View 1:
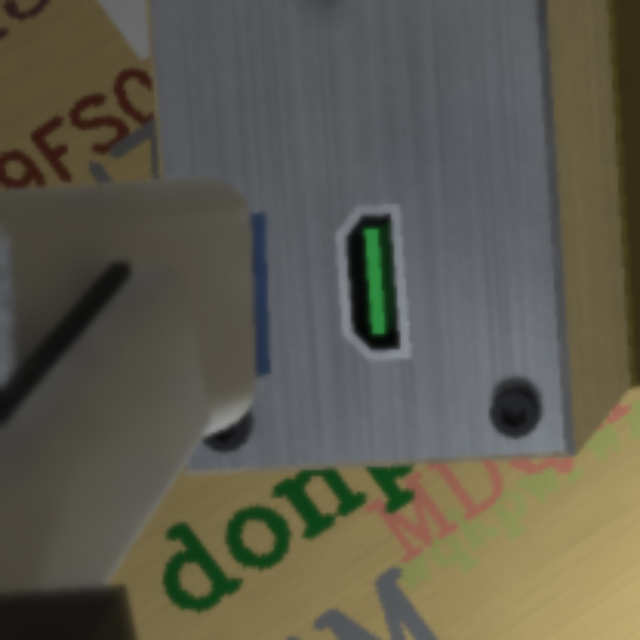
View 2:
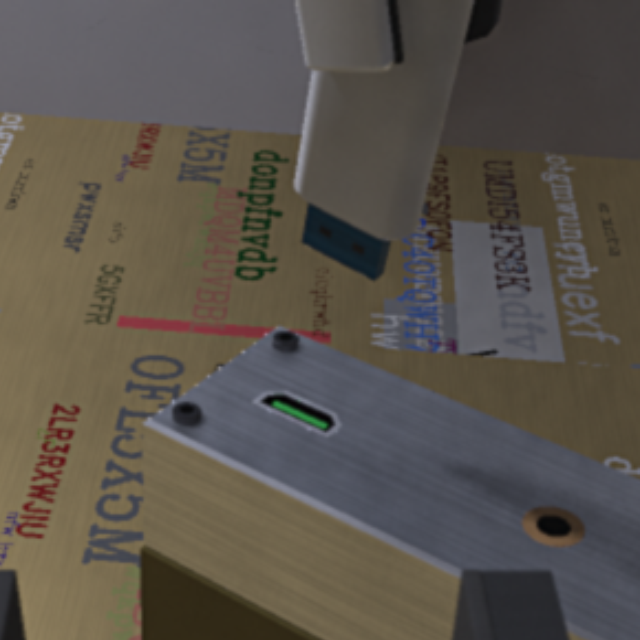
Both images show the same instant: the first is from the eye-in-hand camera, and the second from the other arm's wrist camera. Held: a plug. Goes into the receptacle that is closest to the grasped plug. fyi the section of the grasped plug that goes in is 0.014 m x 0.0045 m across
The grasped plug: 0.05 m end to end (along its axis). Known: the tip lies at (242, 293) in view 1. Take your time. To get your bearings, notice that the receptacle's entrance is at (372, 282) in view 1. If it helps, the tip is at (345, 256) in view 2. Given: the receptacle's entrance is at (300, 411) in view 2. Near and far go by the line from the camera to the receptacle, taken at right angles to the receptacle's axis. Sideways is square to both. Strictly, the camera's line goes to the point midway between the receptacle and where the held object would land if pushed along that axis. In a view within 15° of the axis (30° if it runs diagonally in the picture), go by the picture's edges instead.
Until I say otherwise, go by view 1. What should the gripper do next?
Tilt the plug's back end 5° toward the bottom of the picture and 6° to the far side, pivoting on its tip. Move the plug 5.2 mm toward the bottom of the picture and 3.0 mm to the far side. Then guide it straight in.
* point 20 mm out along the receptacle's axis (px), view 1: (298, 327)
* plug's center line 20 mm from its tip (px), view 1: (148, 316)
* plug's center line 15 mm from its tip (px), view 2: (361, 173)
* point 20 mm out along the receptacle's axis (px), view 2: (308, 311)
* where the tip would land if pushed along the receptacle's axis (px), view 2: (327, 424)
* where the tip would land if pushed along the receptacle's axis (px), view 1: (371, 226)
